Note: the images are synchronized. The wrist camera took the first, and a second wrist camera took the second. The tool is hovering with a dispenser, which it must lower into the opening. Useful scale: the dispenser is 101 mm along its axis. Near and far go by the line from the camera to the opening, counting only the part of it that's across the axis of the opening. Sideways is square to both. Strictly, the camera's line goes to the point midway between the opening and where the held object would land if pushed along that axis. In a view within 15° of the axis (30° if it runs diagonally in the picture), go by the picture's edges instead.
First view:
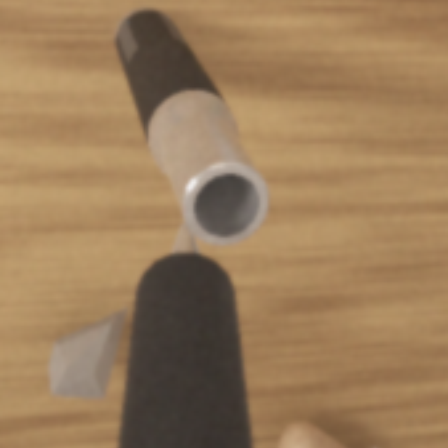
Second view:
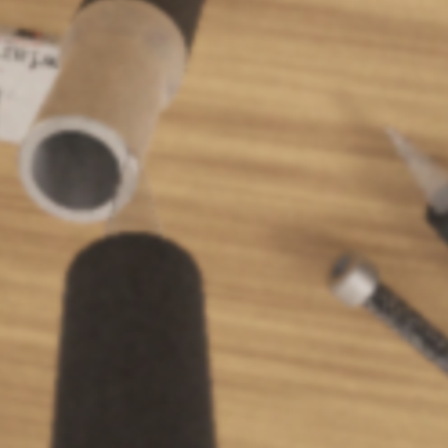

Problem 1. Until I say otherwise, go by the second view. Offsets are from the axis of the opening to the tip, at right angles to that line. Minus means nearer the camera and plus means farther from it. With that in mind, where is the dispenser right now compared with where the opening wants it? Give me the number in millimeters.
-6 mm
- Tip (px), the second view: (133, 154)
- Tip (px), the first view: (185, 228)

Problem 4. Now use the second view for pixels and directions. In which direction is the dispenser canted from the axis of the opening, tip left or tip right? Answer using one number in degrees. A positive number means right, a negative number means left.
-10.8
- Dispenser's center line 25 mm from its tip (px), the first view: (185, 301)
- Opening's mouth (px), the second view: (76, 171)
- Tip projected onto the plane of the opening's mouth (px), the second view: (134, 153)
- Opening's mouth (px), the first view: (227, 205)
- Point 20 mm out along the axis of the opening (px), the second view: (37, 265)
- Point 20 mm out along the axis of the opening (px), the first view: (255, 264)
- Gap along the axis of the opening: 0 mm
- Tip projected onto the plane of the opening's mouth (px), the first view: (185, 227)
